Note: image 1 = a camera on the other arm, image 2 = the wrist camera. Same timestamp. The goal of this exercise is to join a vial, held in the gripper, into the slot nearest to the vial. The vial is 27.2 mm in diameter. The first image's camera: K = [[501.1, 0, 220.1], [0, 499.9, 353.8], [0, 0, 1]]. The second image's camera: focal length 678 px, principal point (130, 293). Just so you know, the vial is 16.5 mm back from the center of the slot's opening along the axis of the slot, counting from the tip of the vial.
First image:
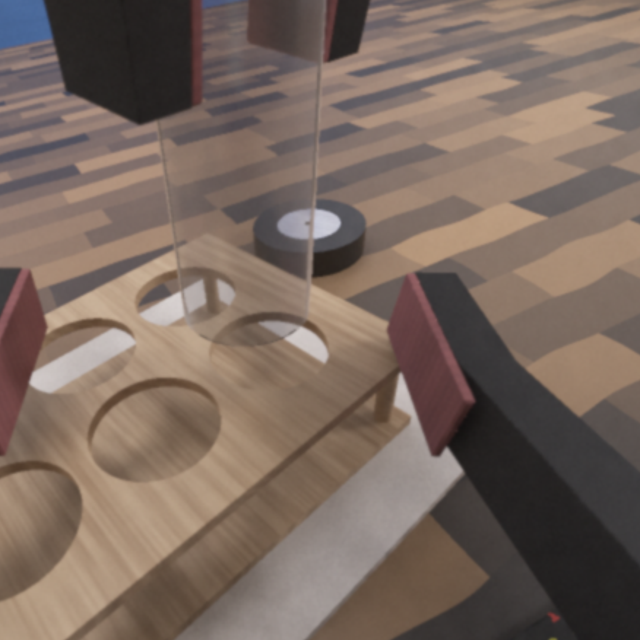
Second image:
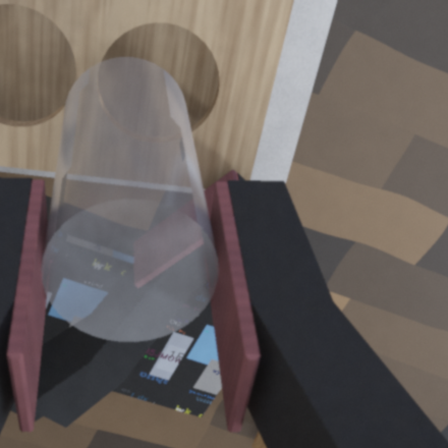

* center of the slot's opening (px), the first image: (268, 347)
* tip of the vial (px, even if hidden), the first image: (246, 310)
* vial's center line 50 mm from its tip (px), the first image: (233, 46)
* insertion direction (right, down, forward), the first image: [0.11, 0.74, 0.66]
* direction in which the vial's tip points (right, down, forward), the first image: [0.07, 0.76, 0.64]
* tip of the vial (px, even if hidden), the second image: (125, 116)
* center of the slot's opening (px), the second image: (158, 85)
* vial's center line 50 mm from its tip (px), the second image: (129, 240)
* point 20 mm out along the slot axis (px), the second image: (158, 119)
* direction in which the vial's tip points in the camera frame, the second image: [-0.02, -0.62, 0.79]
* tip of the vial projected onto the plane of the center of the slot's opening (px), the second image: (127, 88)
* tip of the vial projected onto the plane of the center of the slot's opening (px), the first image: (251, 365)

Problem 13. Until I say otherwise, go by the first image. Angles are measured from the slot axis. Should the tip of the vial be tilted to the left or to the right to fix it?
The tip should be tilted to the right.

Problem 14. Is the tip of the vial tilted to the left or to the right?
The tip is tilted to the left.

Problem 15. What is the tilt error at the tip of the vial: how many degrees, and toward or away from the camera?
2° toward the camera

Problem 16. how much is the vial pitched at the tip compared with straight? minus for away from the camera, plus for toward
+2°

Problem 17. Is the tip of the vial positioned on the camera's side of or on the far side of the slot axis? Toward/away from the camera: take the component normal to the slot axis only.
camera's side

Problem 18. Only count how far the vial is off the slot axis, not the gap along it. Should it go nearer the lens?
No

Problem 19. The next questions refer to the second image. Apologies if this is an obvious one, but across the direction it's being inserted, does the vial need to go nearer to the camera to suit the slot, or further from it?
nearer

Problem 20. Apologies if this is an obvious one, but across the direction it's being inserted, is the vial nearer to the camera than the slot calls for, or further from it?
further
